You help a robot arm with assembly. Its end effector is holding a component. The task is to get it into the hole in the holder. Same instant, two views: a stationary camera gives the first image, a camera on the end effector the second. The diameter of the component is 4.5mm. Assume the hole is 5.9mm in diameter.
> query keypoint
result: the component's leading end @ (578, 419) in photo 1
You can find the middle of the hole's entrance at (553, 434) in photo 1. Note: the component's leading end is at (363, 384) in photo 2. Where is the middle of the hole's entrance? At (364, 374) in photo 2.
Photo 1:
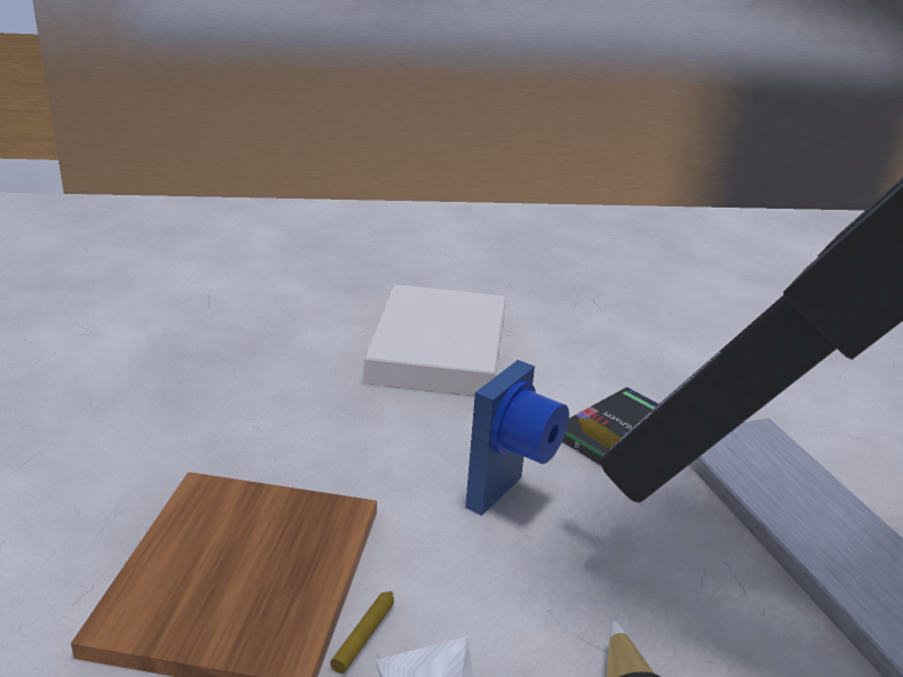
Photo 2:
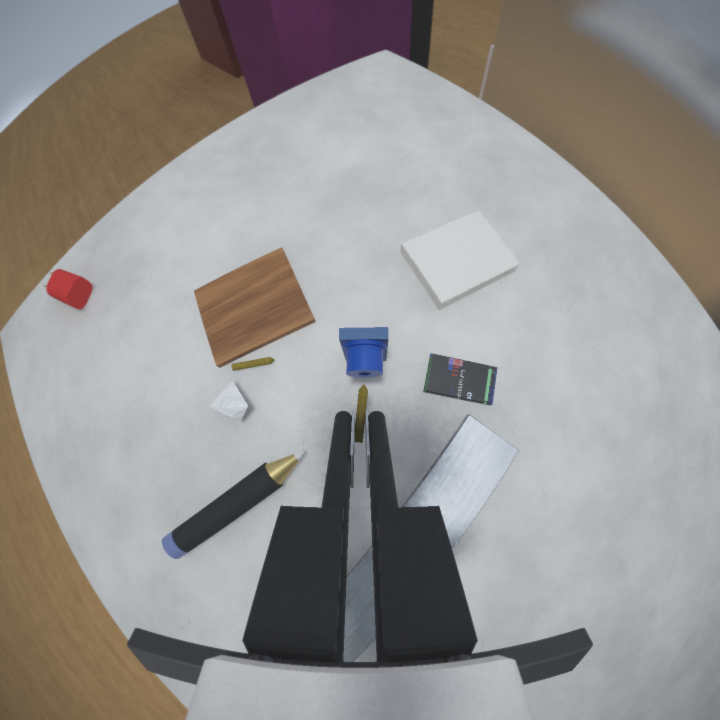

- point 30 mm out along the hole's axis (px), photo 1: (650, 474)
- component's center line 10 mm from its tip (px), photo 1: (608, 438)
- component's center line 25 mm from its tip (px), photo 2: (358, 437)
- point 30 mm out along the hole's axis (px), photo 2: (364, 434)
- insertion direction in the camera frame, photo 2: [0.00, -0.97, 0.26]
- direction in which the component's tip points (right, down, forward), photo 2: [0.10, -0.99, 0.10]
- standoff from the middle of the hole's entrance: 7.0 mm
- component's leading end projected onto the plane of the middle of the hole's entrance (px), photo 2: (363, 370)
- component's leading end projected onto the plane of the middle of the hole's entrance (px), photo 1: (556, 410)
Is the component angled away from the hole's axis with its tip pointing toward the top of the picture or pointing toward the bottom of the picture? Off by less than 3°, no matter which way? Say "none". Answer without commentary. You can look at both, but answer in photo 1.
up
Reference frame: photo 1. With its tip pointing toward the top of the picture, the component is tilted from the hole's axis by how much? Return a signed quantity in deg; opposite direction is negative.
11
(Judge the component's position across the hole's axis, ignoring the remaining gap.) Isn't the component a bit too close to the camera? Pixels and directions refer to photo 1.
Yes
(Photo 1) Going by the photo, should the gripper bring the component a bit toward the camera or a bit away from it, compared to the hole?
A bit away from the camera, 4.9 mm.
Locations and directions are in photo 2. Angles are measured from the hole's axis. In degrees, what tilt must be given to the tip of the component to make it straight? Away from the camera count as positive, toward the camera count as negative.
+9°
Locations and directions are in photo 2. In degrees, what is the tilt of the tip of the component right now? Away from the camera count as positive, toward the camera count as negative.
-9°
